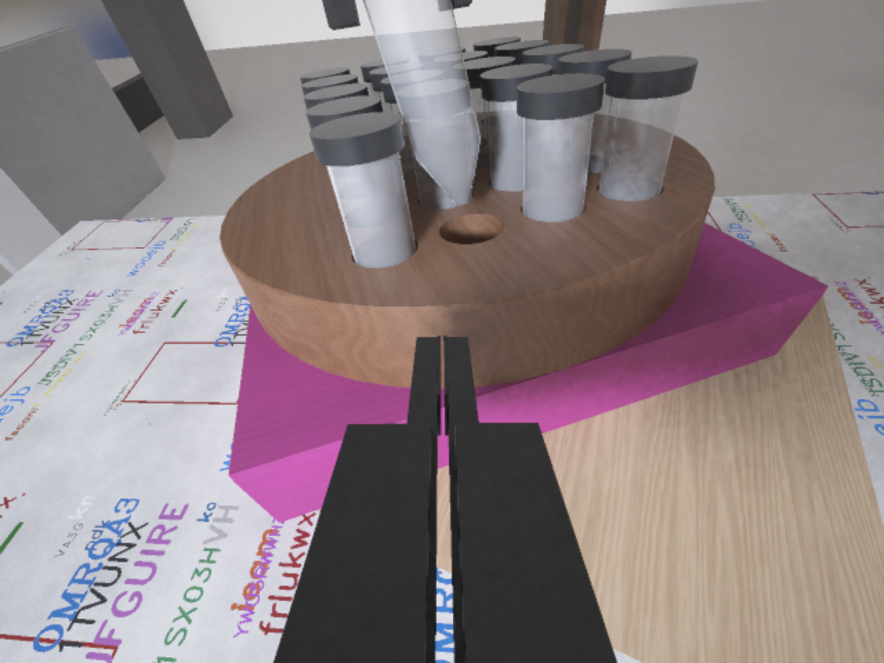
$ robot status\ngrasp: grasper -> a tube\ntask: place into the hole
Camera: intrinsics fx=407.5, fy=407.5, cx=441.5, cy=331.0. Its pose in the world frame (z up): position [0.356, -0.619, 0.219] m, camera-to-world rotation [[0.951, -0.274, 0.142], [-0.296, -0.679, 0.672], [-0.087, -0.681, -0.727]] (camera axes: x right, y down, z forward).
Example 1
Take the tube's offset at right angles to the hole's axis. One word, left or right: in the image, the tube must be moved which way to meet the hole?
right
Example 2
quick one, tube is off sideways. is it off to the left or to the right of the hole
to the left
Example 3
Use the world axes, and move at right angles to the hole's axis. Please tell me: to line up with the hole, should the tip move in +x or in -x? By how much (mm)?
1 mm +x
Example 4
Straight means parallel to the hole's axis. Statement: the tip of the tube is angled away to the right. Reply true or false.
true
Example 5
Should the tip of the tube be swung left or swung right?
It should be swung left.
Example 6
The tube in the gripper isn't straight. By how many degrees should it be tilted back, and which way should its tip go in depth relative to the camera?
5°, tip toward the camera
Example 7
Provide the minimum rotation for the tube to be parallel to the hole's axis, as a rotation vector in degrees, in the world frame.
[-2, 10, -1]
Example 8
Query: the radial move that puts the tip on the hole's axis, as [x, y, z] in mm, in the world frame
[1.0, -7.1, 0.8]
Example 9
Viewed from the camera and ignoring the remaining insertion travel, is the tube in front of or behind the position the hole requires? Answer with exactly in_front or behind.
behind
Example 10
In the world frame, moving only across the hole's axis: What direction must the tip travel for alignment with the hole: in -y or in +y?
-y
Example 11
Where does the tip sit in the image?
x=462, y=200
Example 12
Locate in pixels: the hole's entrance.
x=471, y=228
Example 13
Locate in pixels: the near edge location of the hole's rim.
x=473, y=243
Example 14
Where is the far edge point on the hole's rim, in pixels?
x=470, y=214
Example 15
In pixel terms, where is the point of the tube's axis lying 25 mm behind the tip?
x=448, y=148
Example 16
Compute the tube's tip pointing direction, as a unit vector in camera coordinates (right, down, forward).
[0.28, 0.67, 0.69]
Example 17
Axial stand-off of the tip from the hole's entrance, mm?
11 mm
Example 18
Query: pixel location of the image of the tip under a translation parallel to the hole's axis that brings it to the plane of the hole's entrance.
x=464, y=222
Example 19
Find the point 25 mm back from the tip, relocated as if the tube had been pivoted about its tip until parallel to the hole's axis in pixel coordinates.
x=457, y=144
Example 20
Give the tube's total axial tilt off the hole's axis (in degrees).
11
